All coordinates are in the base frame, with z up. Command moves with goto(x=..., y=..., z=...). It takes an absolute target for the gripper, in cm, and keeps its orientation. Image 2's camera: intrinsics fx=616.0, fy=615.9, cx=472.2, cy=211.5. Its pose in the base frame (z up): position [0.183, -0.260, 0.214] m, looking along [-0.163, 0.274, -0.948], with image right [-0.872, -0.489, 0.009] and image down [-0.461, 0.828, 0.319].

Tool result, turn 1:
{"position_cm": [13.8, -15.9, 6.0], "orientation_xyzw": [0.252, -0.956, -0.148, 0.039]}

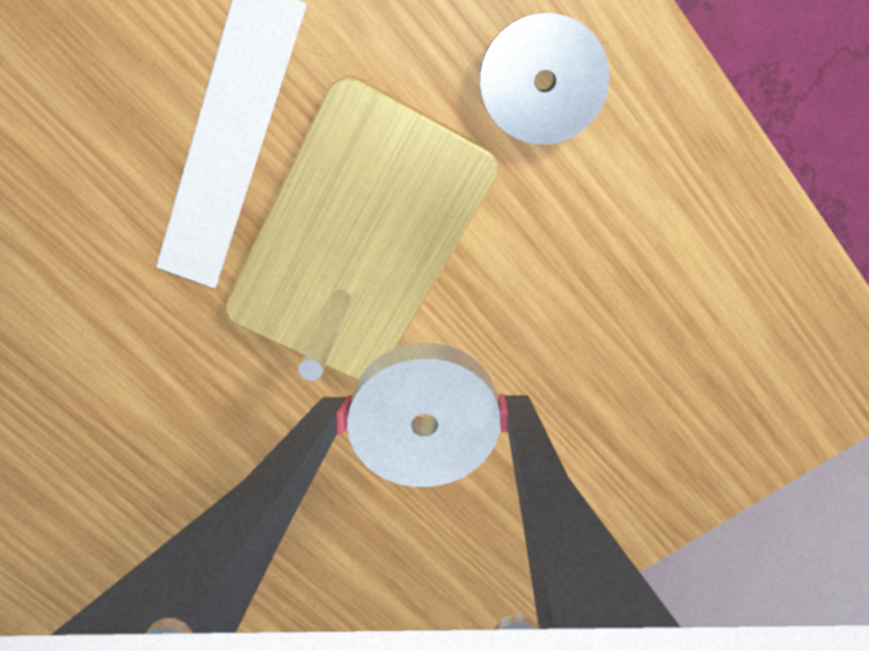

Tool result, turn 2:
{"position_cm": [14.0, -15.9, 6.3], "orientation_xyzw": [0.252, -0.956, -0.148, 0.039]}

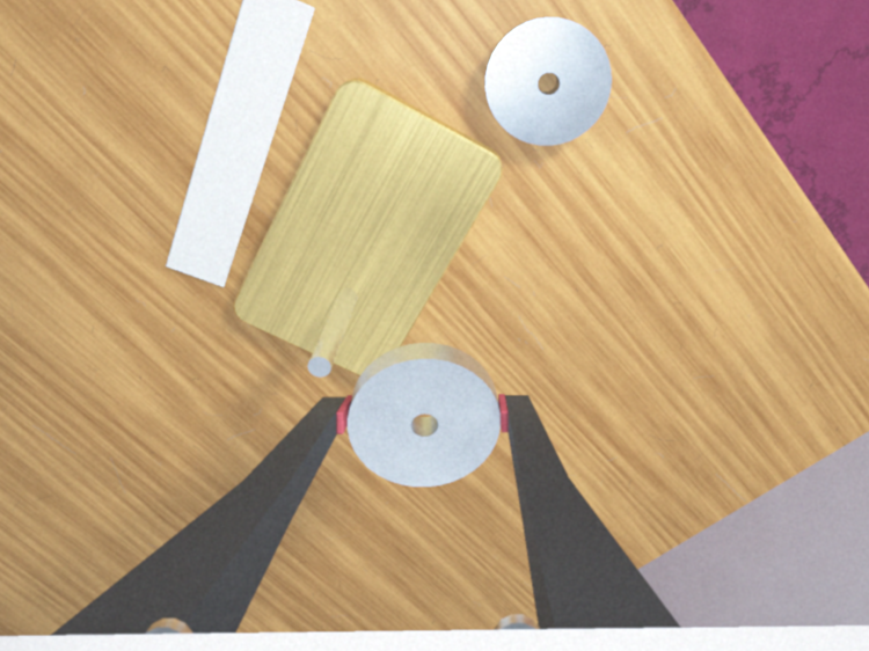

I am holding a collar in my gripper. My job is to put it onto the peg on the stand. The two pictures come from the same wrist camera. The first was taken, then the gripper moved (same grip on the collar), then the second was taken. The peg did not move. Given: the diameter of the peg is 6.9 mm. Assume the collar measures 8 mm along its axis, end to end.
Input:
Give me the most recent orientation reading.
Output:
[0.252, -0.956, -0.148, 0.039]
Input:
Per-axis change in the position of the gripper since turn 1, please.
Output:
[0.2, 0.0, 0.3]
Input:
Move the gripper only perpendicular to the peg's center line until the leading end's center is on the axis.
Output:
goto(x=17.1, y=-14.9, z=6.3)
